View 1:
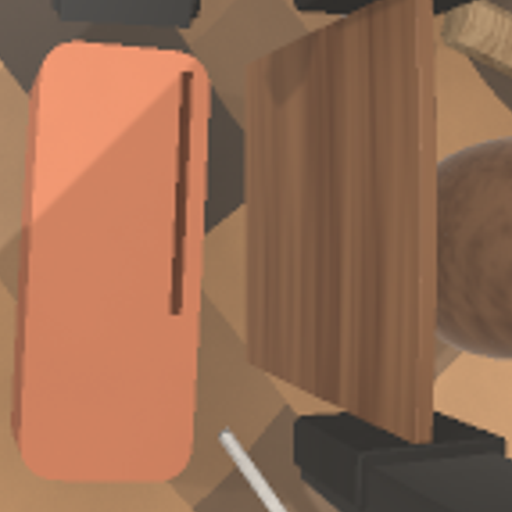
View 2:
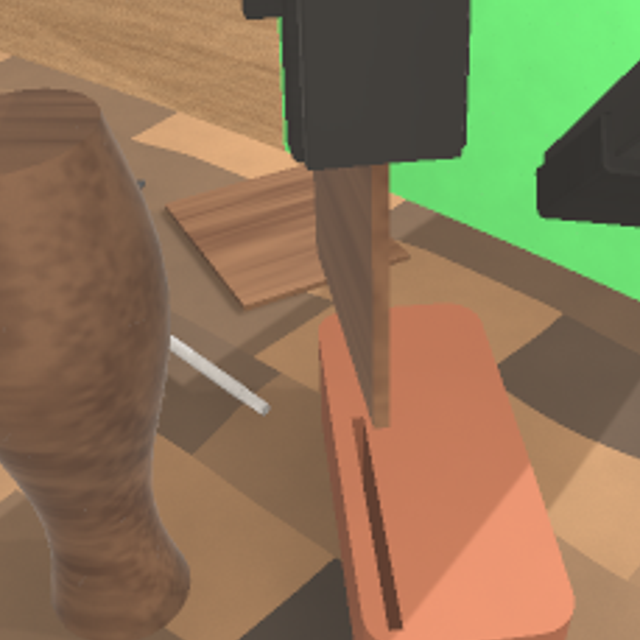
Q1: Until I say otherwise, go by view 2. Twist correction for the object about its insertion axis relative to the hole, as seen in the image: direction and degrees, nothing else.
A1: clockwise 4°

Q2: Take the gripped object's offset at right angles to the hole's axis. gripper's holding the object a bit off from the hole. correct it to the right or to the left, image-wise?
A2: to the right

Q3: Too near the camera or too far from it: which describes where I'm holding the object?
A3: Too far from it.

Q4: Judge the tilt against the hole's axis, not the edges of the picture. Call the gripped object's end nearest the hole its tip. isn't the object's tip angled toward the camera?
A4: yes

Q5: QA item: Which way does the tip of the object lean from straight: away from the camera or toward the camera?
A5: The tip leans 4° toward the camera.

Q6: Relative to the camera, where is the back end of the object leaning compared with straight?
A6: Away from the camera
